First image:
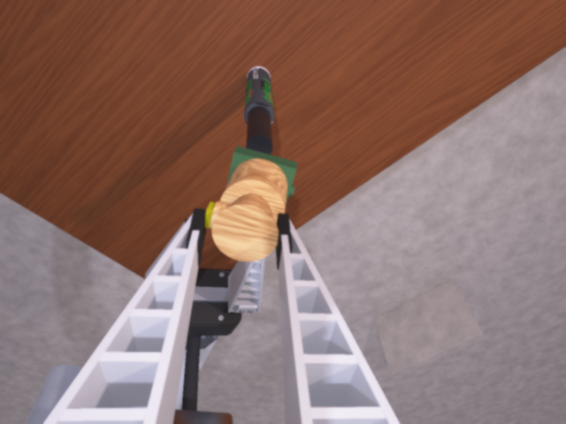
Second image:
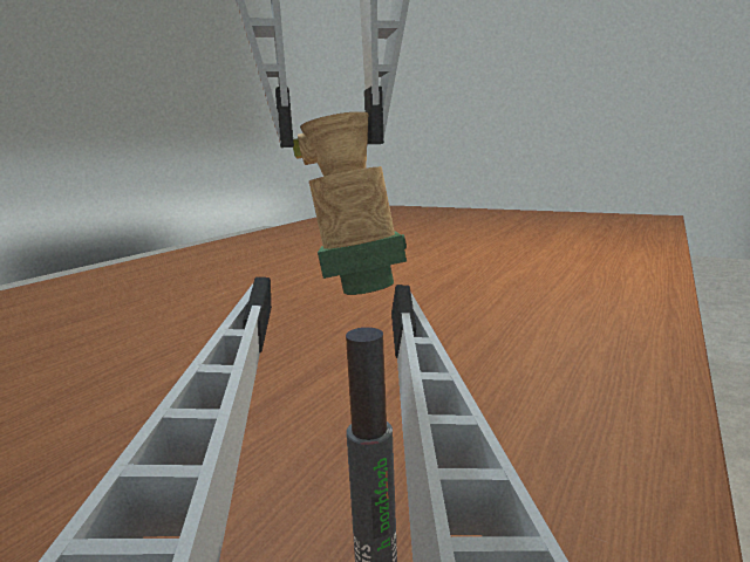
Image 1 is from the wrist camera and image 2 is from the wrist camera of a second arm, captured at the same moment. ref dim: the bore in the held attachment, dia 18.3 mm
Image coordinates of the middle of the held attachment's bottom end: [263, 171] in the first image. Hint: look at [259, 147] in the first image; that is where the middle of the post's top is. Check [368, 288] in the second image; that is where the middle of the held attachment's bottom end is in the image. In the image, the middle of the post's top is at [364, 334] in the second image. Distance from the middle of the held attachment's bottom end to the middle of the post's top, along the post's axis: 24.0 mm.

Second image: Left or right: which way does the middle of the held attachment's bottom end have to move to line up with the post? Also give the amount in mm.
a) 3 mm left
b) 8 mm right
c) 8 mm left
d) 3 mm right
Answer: a
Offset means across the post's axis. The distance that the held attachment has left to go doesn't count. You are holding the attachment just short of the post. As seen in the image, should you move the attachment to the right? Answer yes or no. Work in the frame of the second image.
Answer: No
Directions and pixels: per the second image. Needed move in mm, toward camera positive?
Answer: -4 mm
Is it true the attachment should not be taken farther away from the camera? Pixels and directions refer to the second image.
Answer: No
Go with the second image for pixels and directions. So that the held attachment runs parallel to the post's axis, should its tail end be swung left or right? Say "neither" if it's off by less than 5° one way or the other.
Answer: Right
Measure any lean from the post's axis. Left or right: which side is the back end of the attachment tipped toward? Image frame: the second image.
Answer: Left
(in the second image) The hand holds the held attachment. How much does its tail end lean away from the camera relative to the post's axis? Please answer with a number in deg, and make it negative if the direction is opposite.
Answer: 6.4
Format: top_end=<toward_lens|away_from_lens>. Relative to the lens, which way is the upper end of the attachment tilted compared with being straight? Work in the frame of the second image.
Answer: top_end=away_from_lens
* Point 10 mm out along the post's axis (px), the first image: [259, 154]
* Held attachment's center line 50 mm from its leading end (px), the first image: [252, 208]
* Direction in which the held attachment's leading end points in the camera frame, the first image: [0.06, -0.47, 0.88]
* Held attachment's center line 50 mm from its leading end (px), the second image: [346, 178]
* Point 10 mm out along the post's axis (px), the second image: [363, 314]
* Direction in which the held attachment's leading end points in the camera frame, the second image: [0.19, 0.97, 0.18]
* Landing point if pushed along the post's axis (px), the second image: [371, 336]
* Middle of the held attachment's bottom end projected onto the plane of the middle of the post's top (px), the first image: [262, 153]
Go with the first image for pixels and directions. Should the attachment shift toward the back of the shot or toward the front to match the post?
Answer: Toward the front
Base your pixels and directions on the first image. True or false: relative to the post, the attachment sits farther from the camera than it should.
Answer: True
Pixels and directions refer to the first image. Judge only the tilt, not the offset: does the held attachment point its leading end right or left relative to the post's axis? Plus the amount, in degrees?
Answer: Right, 6.7°
